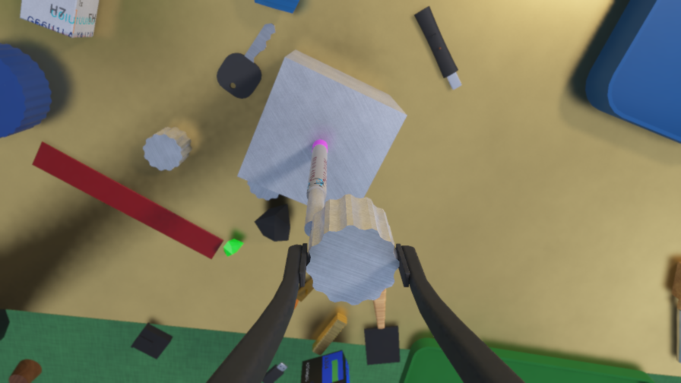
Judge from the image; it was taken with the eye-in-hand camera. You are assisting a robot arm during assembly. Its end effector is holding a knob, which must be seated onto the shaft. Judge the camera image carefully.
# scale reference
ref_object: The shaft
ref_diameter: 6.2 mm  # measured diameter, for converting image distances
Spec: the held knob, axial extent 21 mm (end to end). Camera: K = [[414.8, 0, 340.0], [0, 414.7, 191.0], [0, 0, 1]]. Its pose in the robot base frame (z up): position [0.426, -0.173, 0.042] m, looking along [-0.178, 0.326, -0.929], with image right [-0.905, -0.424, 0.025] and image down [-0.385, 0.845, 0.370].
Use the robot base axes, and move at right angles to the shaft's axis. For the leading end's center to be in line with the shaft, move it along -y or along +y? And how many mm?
+y, 4 mm
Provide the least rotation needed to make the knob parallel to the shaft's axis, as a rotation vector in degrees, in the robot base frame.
[1, 0, 0]
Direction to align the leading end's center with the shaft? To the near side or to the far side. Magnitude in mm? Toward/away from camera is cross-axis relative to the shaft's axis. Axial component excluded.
Near side, 1 mm
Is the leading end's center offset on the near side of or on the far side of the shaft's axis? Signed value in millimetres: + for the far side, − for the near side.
1
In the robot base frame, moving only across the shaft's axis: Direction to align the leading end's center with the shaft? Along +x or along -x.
+x
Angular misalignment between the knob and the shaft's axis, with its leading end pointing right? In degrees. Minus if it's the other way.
0.7
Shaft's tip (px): (313, 229)
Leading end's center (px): (350, 230)
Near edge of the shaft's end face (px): (313, 220)
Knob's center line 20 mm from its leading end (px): (352, 264)
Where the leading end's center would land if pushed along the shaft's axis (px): (349, 230)
